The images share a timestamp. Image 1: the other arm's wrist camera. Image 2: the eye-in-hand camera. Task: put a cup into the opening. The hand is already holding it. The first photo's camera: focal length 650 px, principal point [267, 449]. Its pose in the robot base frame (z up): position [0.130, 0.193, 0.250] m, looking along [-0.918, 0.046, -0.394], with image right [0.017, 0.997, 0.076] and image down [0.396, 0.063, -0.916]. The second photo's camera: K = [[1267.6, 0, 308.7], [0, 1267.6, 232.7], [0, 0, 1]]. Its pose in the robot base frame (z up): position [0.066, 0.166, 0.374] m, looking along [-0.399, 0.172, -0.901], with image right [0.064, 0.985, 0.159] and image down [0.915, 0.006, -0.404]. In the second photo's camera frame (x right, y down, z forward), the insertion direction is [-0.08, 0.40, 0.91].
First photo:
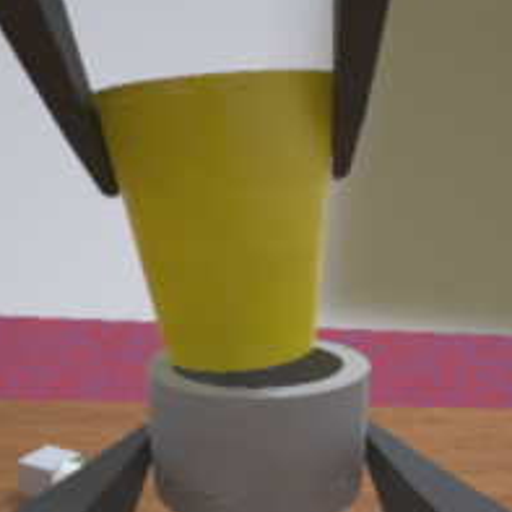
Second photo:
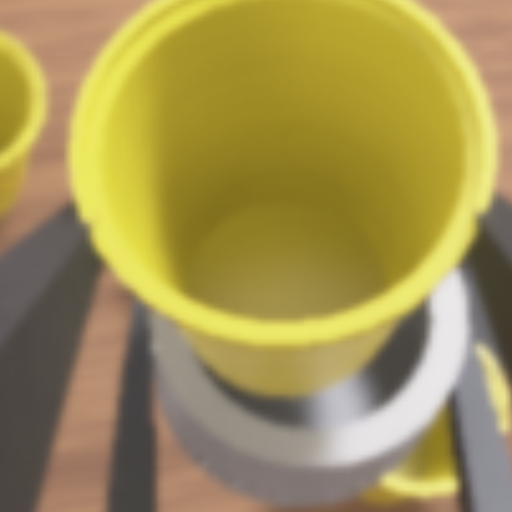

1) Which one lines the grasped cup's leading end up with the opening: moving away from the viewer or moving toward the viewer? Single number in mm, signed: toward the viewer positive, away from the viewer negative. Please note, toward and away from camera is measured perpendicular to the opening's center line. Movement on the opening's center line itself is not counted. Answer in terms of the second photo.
+0.9
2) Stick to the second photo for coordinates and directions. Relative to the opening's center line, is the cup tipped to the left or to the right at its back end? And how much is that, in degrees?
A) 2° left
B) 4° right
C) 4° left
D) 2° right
C
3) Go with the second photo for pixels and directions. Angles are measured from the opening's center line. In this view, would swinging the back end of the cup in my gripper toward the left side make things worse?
Yes
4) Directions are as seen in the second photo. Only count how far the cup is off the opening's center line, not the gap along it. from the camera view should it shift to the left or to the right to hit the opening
to the right
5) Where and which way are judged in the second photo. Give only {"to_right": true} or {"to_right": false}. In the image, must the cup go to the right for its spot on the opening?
{"to_right": true}
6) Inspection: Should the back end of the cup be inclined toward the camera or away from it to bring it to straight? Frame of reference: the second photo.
The back end should be inclined 2° away from the camera.
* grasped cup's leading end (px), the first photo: [240, 348]
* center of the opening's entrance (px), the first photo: [257, 361]
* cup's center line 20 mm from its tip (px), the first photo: [230, 241]
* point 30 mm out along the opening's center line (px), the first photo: [255, 194]
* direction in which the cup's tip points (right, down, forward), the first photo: [0.08, 0.91, 0.41]
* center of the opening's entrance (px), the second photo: [310, 309]
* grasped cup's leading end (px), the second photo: [286, 292]
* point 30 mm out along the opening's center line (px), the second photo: [331, 216]
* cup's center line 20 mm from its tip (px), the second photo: [285, 234]
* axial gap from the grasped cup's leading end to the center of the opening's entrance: 2.2 mm
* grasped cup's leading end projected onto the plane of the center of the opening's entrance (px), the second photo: [285, 298]
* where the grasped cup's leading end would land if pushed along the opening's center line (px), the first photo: [240, 359]
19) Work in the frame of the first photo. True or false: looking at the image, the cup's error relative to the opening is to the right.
False
